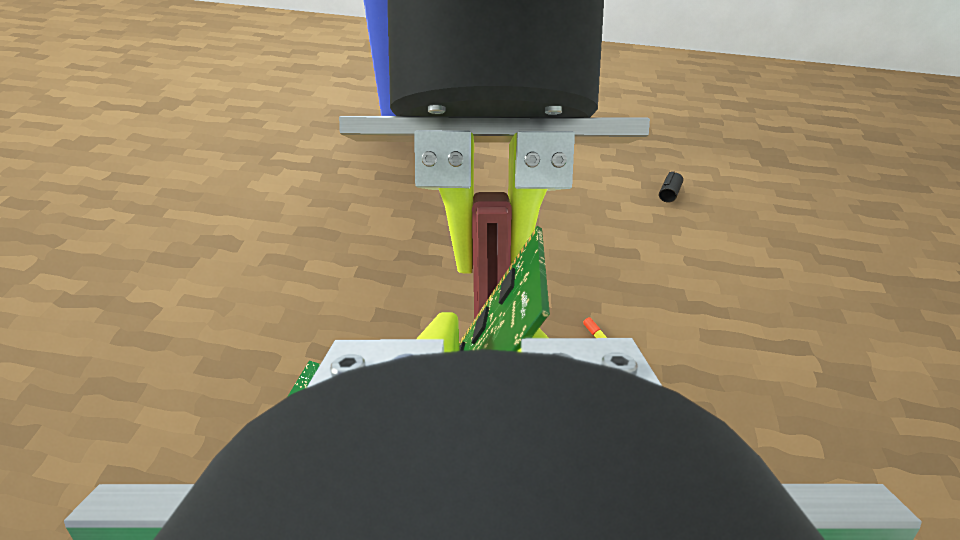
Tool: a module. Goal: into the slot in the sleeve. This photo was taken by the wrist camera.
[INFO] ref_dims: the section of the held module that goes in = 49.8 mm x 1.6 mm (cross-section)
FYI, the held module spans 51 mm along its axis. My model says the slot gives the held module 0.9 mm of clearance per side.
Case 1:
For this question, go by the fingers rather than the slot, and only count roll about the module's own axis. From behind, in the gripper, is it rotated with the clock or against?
with

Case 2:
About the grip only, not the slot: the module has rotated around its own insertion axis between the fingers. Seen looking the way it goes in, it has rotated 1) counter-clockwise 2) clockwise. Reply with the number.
2

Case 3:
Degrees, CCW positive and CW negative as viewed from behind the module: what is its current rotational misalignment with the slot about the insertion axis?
-30°

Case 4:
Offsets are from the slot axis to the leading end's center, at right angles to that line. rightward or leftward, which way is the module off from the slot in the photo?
rightward

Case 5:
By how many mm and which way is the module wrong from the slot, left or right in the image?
0.8 mm right

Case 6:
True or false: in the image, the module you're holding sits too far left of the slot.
False

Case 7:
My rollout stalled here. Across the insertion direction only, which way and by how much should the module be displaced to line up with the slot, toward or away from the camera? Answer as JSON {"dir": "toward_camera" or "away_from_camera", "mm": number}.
{"dir": "away_from_camera", "mm": 5.9}

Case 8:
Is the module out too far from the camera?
No

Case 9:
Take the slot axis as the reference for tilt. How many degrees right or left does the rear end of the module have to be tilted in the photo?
6° right.

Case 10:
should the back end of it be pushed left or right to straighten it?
right
